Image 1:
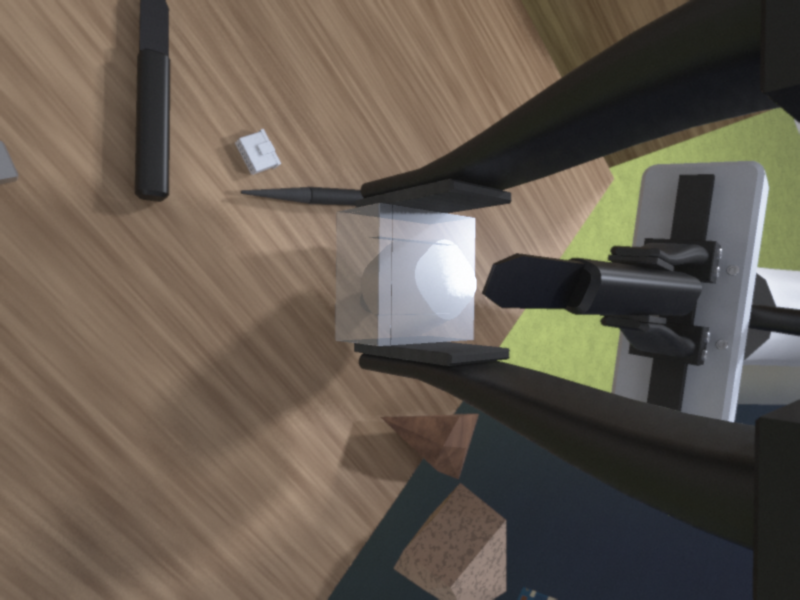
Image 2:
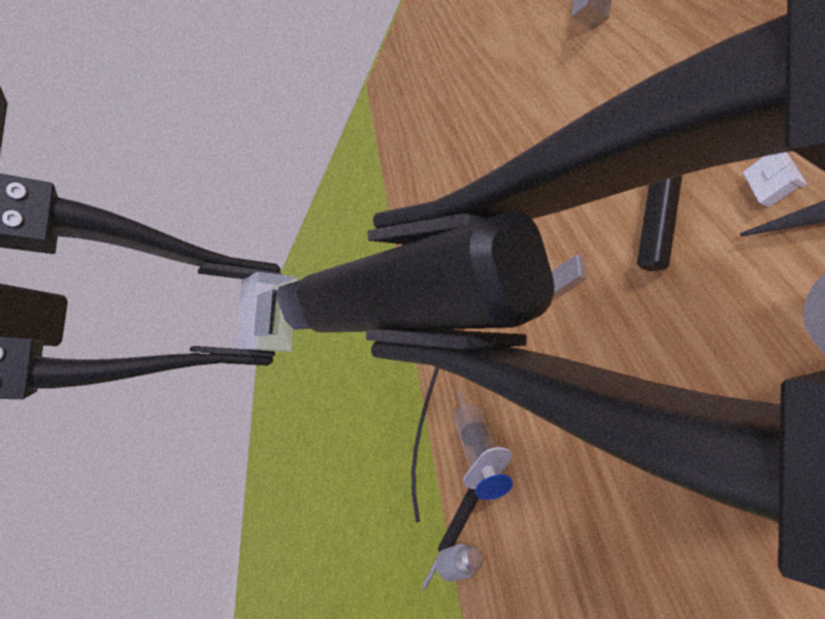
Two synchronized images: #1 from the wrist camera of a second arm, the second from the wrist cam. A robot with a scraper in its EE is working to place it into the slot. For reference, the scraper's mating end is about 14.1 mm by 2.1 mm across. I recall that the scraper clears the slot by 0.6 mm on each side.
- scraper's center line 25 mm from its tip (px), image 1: (548, 283)
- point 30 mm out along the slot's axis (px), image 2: (302, 305)
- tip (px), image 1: (488, 279)
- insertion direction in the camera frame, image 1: [-0.76, -0.01, -0.65]
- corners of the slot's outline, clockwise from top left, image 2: (272, 289), (281, 290), (278, 334), (268, 334)
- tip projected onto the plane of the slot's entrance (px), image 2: (272, 310)
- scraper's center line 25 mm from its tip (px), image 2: (307, 304)
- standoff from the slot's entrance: 11.6 mm
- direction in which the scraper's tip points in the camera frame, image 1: [-0.75, -0.02, -0.66]
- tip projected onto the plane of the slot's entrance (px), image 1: (454, 277)
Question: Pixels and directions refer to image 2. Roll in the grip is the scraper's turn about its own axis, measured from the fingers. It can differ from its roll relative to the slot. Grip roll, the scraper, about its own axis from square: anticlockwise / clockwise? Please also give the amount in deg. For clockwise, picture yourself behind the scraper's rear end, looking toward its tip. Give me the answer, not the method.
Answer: anticlockwise, 20°
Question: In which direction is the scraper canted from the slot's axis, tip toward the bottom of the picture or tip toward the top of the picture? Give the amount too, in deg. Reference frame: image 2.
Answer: up, 1°
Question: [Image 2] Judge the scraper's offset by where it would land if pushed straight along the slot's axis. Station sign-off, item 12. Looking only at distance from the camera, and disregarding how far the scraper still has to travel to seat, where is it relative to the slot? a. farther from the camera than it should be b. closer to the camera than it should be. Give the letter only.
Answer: b
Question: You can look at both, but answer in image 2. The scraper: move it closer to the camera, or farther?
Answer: Farther
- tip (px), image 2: (282, 308)
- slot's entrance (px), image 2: (275, 312)
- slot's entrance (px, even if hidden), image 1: (451, 279)
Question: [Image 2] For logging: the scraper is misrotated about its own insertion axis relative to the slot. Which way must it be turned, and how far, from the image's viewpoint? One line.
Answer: clockwise 25 degrees
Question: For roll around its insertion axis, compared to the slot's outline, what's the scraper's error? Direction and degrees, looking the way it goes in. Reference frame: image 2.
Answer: Counterclockwise 25°
